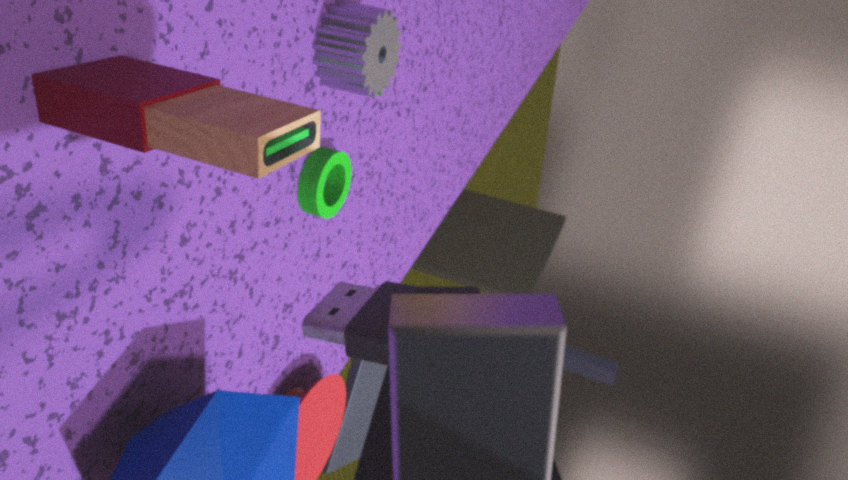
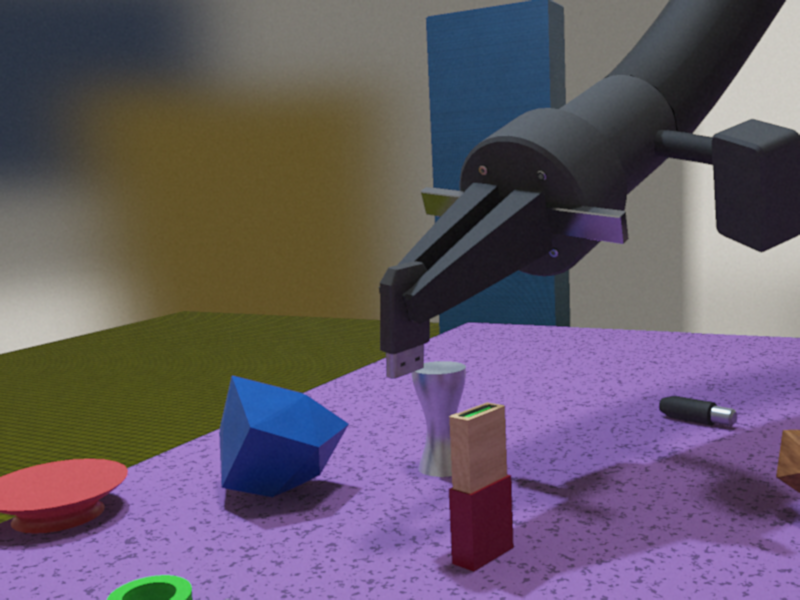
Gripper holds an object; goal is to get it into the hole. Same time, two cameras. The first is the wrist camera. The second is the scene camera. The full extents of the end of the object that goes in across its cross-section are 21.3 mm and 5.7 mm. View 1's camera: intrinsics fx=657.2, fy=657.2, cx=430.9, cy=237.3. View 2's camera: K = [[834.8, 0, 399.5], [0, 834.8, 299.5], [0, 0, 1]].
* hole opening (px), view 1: [291, 142]
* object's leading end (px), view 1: [322, 308]
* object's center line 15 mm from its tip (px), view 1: [377, 318]
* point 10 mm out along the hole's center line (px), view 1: [329, 152]
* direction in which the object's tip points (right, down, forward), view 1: [-0.94, -0.14, 0.30]
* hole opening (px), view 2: [477, 410]
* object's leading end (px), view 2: [405, 372]
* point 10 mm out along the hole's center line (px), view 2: [476, 387]
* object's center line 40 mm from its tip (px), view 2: [405, 284]
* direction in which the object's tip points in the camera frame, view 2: [0.00, 0.96, 0.26]
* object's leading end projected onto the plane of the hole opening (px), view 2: [406, 395]
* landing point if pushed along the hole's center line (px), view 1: [286, 295]
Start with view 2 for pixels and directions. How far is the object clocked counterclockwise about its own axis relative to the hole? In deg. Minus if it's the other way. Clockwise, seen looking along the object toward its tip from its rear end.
0
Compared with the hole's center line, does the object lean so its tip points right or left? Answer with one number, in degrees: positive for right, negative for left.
-3
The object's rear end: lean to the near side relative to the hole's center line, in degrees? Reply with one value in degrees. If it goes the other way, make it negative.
7
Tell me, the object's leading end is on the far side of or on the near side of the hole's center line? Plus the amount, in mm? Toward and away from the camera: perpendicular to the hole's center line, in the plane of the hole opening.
far side, 28 mm
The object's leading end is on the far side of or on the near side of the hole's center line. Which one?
far side
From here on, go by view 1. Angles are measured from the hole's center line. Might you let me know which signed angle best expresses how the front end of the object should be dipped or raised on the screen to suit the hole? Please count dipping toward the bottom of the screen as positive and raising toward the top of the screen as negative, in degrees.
-7°
